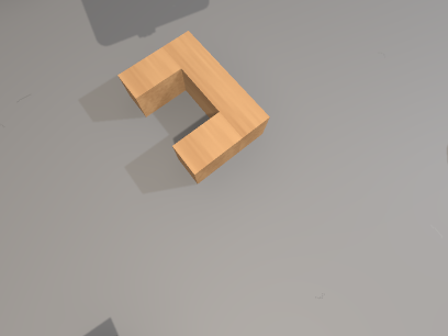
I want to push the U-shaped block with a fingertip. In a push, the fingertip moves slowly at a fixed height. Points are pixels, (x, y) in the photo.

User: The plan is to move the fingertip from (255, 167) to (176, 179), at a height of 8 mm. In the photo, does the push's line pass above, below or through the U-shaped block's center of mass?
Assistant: Below it

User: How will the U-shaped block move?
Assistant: It slides, and turns clockwise by about 25° (seen from above).
